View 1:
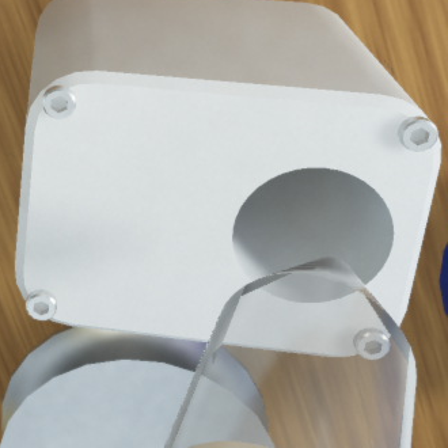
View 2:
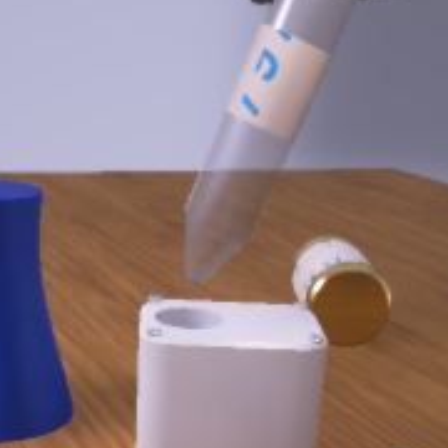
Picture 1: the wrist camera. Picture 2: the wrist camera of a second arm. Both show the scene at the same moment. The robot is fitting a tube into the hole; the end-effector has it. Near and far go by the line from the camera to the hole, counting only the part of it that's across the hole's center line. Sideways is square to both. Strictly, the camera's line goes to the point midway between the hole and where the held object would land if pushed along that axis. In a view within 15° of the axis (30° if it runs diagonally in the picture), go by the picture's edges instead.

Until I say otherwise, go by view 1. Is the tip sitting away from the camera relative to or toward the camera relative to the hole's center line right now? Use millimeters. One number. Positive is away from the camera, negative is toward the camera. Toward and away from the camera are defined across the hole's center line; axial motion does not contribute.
-1.6
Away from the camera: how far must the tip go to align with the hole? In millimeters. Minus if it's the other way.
1.6
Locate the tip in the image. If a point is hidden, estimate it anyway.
[331, 275]
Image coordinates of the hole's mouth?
[311, 236]
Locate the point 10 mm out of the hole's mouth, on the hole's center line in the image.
[326, 267]
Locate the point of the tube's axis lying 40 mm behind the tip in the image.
[292, 431]
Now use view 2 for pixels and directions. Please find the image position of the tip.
[192, 281]
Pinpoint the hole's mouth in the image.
[189, 317]
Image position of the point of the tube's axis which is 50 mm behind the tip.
[247, 154]
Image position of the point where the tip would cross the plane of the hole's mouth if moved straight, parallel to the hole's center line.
[191, 319]
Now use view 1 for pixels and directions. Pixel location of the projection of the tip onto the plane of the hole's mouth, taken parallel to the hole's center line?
[309, 228]
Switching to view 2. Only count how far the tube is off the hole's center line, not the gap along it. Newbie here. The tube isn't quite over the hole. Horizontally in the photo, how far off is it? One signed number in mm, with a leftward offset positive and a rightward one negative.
-0.6 mm
